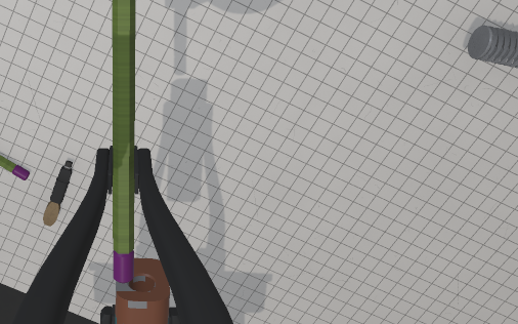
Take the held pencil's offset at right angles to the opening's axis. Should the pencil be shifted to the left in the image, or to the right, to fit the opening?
It should be shifted to the right.
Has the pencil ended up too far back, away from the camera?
No
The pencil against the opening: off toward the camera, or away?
toward the camera
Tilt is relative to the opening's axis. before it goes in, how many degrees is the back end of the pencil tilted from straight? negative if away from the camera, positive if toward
-4°
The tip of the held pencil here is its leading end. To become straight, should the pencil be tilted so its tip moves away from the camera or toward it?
It should be tilted so its tip moves away from the camera.
